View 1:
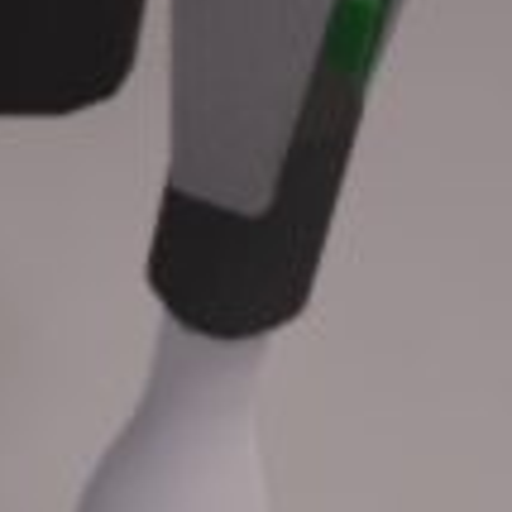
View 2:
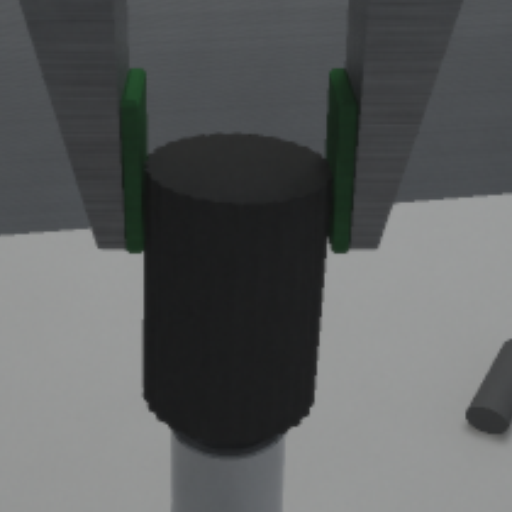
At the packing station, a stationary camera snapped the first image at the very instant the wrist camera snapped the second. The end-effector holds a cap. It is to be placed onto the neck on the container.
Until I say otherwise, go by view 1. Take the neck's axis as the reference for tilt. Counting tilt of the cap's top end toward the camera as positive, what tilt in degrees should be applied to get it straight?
-2°
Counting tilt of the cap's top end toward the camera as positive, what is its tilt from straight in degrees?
2°
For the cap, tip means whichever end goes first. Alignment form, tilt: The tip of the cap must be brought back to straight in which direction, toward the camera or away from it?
The tip must be brought back 2° toward the camera.
